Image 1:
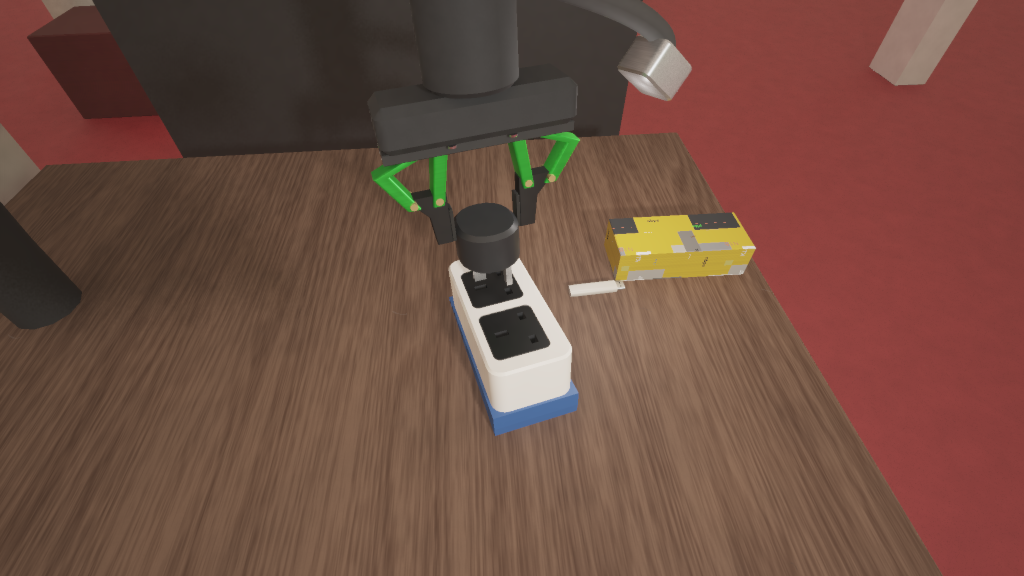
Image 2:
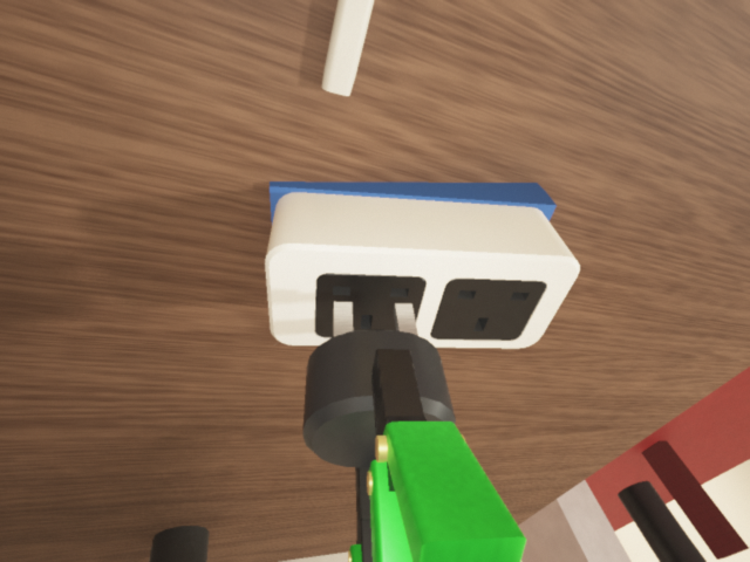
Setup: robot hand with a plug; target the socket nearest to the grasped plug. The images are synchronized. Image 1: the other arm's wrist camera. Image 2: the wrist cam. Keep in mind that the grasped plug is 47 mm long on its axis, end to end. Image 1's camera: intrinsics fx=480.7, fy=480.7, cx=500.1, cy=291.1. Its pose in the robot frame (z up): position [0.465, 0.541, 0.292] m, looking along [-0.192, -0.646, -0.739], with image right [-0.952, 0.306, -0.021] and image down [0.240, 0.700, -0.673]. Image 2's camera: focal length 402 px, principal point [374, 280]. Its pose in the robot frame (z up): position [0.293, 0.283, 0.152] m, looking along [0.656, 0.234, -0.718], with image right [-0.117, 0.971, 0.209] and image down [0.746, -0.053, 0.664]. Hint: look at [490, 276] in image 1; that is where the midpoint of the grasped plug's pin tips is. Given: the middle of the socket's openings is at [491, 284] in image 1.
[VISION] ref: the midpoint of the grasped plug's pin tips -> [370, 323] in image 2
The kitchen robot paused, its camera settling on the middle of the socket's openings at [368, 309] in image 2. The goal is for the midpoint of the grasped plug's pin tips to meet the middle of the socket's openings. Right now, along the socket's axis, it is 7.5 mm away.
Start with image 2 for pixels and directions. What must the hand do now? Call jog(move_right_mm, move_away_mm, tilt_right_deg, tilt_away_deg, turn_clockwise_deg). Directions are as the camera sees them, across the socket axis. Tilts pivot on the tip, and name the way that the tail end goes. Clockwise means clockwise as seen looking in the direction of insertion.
jog(-0.1, 0.1, 0, 0, 0)
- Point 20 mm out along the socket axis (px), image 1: [488, 262]
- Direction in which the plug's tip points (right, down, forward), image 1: [0.06, 0.76, 0.65]
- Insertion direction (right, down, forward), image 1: [0.06, 0.76, 0.65]
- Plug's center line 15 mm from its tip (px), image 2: [372, 355]
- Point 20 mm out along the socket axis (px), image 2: [372, 349]
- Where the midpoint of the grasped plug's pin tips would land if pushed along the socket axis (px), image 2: [368, 309]
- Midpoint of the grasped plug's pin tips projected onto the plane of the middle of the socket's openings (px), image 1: [491, 284]

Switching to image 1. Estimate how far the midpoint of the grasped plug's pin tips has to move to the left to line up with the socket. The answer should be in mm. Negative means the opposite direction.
0.1
